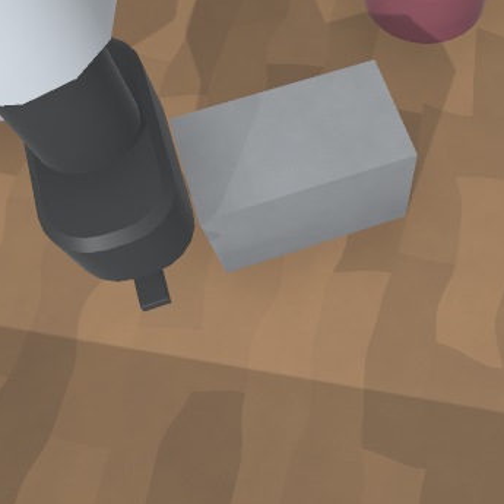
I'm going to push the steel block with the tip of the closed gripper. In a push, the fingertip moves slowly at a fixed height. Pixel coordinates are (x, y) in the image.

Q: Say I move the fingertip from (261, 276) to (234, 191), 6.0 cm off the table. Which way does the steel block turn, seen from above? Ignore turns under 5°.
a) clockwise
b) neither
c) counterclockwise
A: a
